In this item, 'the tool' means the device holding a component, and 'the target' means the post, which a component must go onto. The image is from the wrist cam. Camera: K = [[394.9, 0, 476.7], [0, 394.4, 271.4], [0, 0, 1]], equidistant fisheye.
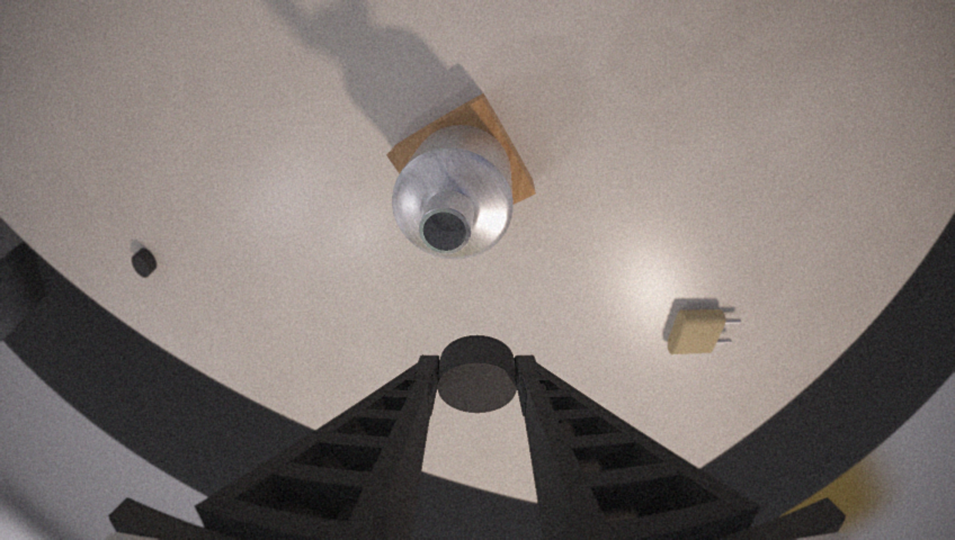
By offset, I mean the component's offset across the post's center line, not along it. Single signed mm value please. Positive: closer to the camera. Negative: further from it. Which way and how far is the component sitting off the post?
-23.7

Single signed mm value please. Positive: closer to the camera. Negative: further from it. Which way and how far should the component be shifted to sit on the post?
23.7

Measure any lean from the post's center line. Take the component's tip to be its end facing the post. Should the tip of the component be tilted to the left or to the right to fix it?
The tip should be tilted to the right.

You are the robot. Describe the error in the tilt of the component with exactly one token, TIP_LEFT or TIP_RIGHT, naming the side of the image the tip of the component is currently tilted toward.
TIP_LEFT

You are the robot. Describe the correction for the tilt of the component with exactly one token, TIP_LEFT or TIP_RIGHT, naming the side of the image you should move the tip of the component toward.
TIP_RIGHT

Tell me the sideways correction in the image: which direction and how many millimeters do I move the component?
Left, 16.5 mm

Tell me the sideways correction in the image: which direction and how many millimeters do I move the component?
Left, 16.5 mm
